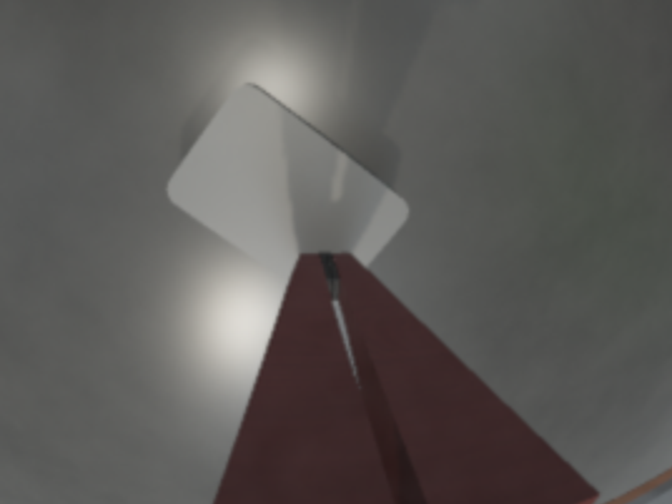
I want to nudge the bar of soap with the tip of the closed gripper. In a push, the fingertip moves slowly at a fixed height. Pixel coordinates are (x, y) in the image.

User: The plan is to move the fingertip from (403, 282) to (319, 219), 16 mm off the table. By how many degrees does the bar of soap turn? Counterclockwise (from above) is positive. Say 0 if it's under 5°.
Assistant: 0

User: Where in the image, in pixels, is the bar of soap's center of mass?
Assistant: (288, 193)

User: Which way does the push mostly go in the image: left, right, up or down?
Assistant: left
